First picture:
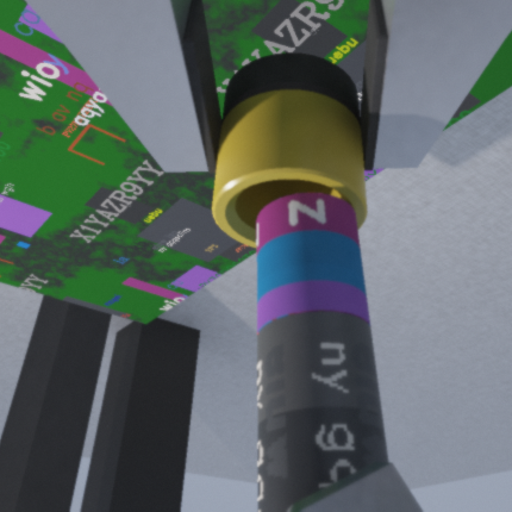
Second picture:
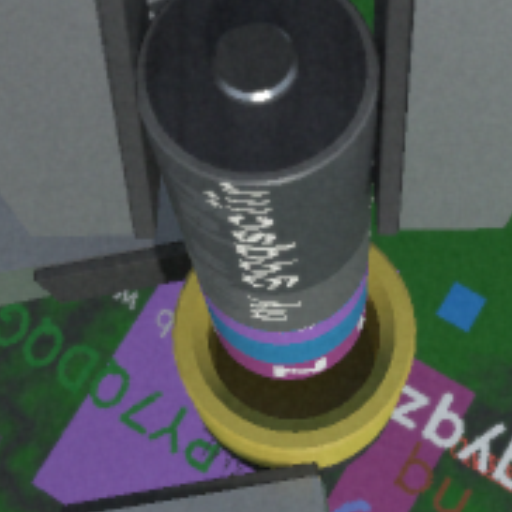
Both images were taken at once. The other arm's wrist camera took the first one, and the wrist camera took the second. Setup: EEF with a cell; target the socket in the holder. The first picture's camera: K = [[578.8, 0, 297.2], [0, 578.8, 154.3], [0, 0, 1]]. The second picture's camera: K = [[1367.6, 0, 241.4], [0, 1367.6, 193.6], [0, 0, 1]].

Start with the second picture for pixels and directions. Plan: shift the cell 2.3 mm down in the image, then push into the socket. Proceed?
Not yet. Swing the cell's back end 3° down in the image, pivoting on its tip. Then make that move, and push it straight in.
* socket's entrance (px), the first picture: [289, 216]
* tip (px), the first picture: [306, 219]
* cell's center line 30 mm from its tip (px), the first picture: [322, 447]
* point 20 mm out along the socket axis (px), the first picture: [287, 355]
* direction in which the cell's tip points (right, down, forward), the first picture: [-0.05, -0.78, 0.63]
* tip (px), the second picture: [288, 303]
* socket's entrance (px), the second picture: [293, 330]
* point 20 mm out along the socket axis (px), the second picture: [290, 277]
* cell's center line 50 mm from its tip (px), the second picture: [255, 68]
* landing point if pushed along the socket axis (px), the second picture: [288, 305]
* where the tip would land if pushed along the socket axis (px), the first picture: [306, 216]
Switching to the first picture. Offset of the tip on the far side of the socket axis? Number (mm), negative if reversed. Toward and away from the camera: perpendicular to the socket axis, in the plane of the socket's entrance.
-0.1
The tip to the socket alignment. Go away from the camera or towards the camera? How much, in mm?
away, 0.1 mm
